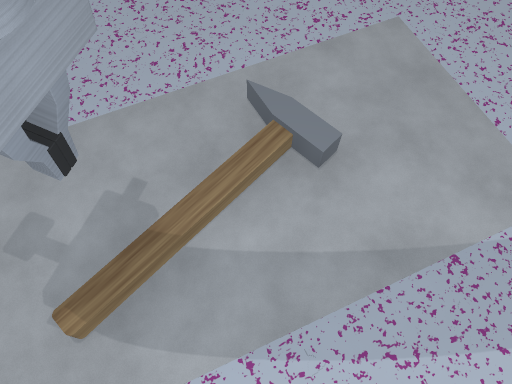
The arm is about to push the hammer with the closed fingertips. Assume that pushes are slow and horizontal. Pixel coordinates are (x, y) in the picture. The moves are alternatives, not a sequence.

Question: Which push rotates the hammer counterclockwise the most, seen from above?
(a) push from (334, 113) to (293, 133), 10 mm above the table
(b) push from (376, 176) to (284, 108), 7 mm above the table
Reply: (b)

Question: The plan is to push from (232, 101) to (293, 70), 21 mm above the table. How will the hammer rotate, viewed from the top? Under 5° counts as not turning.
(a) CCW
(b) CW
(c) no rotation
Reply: b

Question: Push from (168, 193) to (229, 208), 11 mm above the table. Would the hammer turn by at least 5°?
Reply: Yes.

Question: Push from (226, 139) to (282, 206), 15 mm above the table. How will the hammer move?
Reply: It slides, and turns counterclockwise by about 50° (seen from above).

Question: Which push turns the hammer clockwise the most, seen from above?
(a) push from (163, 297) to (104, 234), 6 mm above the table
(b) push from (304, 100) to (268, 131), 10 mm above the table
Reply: (a)

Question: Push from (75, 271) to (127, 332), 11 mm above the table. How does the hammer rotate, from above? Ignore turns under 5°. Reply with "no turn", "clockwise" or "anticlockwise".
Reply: anticlockwise
